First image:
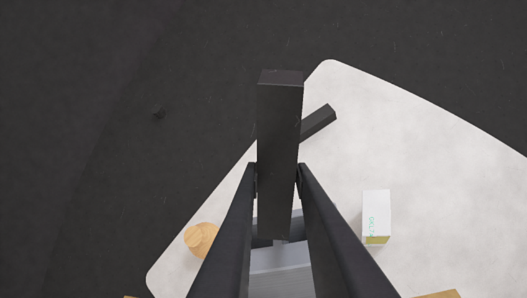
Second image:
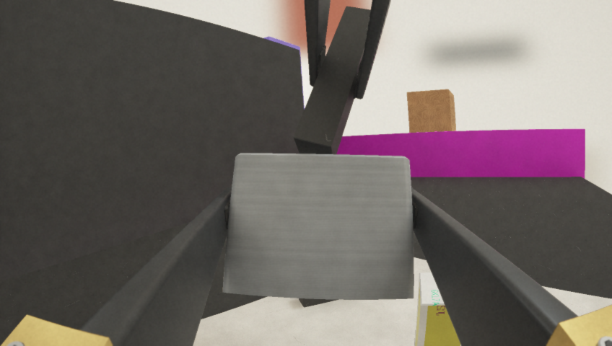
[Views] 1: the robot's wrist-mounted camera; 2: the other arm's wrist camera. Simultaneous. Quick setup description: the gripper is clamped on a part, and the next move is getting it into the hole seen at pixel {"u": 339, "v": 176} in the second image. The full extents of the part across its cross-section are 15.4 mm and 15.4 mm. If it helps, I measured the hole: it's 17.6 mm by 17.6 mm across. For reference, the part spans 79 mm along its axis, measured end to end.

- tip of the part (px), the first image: [274, 228]
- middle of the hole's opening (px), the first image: [296, 228]
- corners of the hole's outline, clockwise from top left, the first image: [280, 219], [311, 213], [314, 238], [281, 244]
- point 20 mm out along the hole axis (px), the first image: [288, 203]
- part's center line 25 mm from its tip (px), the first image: [276, 192]
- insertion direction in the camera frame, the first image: [0.27, 0.80, 0.54]
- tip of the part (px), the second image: [314, 150]
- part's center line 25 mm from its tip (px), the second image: [332, 100]
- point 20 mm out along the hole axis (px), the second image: [339, 132]
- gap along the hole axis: 9.2 mm
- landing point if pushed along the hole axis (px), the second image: [313, 172]
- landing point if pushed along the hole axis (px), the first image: [278, 238]
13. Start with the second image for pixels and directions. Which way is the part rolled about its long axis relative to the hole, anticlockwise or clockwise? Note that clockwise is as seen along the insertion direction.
clockwise
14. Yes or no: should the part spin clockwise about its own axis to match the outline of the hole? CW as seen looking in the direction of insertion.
no
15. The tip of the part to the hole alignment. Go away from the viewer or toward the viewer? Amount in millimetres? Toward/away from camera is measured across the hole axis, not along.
4.8 mm away
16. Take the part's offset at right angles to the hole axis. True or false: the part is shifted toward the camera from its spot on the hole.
True
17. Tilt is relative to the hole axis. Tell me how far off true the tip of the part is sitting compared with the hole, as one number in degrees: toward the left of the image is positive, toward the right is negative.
16°
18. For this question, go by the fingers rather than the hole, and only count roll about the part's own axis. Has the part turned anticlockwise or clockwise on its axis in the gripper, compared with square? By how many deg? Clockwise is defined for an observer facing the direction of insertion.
5° clockwise
